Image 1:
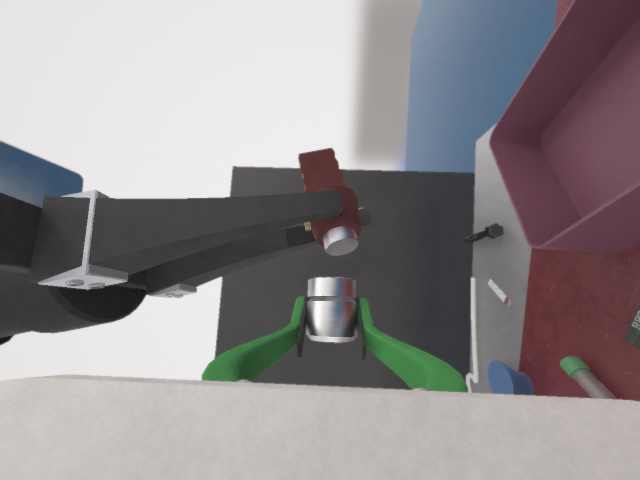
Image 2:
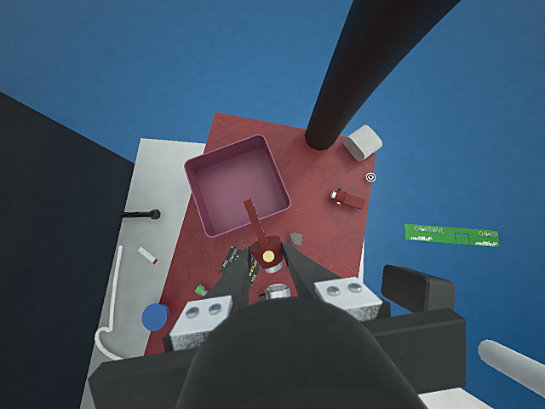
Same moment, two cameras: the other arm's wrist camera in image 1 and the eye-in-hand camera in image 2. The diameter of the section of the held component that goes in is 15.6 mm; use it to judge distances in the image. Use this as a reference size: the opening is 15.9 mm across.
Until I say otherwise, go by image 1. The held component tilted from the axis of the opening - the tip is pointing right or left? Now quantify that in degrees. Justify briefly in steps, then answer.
Tip at (342, 247)
50 mm back along its center line: (320, 172)
If it were straight, that would be at (342, 155)
The difference has a component of 21.9 px left
At about 1.84 px/mm, that's 21.9 / 1.84 = 11.9 mm
Its back end leans asin(11.9 / 50) = 14° that way, so its tip points right
So: 14° right

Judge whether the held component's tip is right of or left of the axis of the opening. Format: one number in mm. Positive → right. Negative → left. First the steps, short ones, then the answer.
Tip at (342, 247), opening at (332, 280)
Gap along the axis ≈ 15.0 mm
Pushed straight in, it lands at (342, 280)
Its miss has a component of 10.3 px right
Scale that way ≈ 2.3 px/mm
Offset = 10.3 / 2.3 = 4.5 mm
So: 4.5

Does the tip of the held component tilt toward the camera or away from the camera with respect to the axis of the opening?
toward
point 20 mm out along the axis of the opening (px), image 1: (332, 237)
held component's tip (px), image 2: (274, 268)
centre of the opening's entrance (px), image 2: (276, 287)
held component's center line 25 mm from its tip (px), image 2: (264, 242)
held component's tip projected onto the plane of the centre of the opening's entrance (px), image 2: (276, 285)
